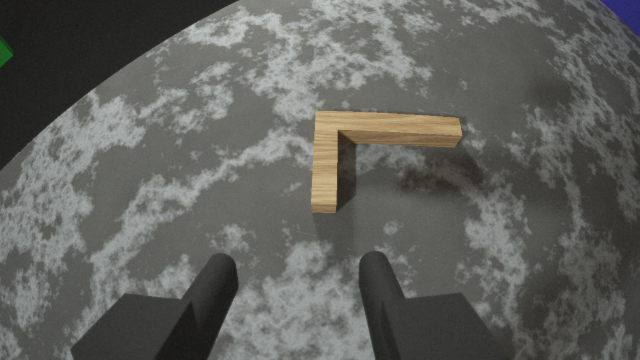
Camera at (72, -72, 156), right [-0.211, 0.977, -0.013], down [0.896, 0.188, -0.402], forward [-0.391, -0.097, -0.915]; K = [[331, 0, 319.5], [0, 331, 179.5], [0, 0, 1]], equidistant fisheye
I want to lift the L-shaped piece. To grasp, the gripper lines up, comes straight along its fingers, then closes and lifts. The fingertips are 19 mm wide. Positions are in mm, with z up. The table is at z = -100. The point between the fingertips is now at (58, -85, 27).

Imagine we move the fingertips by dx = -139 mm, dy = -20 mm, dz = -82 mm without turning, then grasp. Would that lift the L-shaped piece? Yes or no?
No

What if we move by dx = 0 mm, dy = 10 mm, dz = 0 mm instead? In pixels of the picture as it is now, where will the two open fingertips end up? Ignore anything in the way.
(261, 279) and (382, 276)

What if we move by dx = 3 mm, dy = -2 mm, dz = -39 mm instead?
(251, 289) and (345, 288)

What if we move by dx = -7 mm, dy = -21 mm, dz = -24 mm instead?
(213, 255) and (311, 255)

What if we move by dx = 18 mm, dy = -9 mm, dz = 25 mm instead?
(181, 307) and (326, 311)
